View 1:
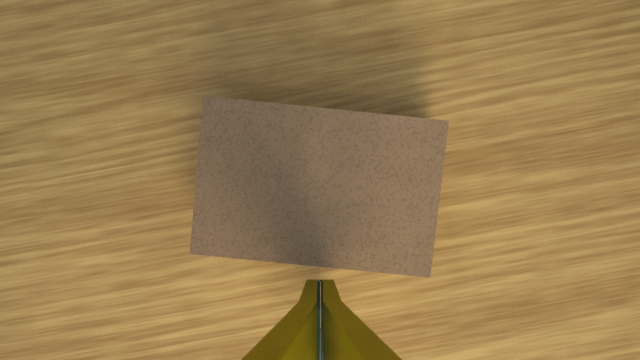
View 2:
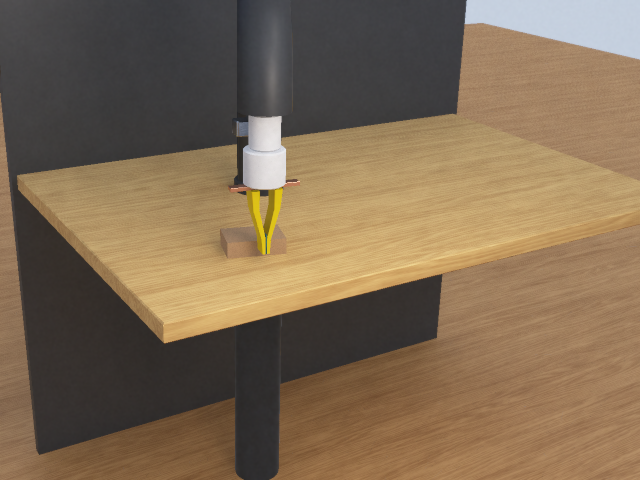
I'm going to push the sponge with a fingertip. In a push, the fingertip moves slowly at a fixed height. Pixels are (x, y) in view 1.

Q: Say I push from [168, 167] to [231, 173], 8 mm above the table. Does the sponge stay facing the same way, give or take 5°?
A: Yes
